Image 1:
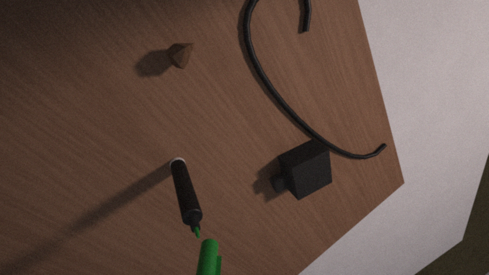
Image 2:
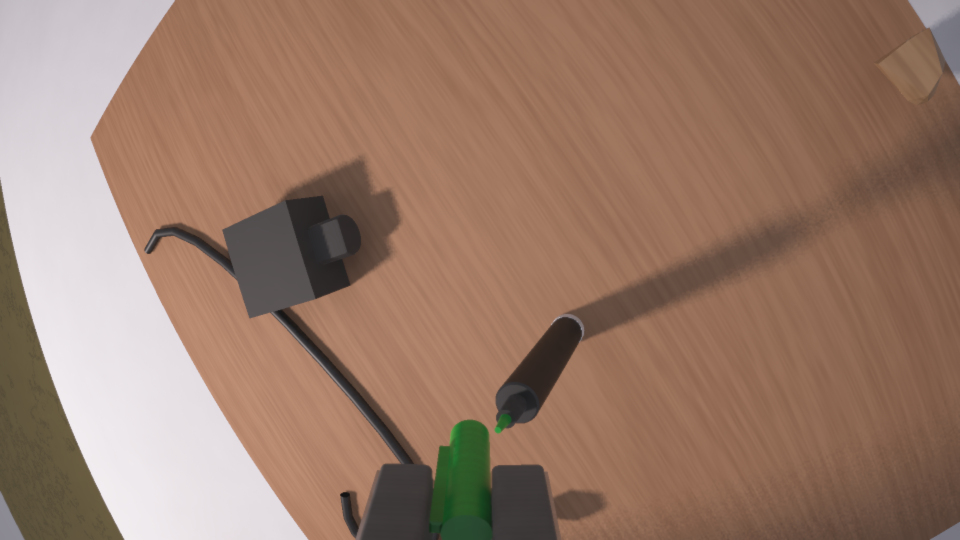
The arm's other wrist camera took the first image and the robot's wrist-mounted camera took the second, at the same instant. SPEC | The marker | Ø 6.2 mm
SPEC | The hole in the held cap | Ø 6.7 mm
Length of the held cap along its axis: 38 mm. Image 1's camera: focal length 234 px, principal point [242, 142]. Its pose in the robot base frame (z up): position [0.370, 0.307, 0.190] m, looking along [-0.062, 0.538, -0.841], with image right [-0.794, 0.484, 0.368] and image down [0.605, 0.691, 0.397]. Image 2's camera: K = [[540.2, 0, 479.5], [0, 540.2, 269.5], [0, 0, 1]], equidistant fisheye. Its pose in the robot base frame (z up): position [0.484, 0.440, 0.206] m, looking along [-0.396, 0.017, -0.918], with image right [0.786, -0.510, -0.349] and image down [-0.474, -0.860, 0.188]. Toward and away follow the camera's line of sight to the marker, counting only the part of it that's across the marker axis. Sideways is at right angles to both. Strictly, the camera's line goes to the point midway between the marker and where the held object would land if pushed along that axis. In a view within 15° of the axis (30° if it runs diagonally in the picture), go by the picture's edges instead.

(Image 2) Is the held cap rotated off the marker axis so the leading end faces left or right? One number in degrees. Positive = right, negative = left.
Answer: -17
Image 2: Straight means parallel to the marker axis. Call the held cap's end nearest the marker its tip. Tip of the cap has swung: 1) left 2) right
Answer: 1
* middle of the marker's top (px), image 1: [198, 237]
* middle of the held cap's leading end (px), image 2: [469, 435]
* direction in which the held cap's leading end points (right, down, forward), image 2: [0.00, -0.21, 0.98]
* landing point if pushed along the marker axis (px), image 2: [479, 424]
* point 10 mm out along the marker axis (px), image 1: [202, 250]
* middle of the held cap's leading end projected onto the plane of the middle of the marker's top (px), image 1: [206, 236]
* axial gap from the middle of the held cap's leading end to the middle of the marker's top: 0.007 m
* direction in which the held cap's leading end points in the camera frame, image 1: [-0.02, -0.41, 0.91]
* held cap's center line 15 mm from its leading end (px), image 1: [206, 268]
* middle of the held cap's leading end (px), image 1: [209, 244]
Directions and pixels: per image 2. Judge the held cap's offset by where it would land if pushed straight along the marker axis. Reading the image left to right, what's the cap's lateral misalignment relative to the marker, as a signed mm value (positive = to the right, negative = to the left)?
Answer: -5 mm
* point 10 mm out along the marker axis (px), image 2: [484, 448]
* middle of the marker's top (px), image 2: [497, 430]
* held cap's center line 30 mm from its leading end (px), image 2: [467, 508]
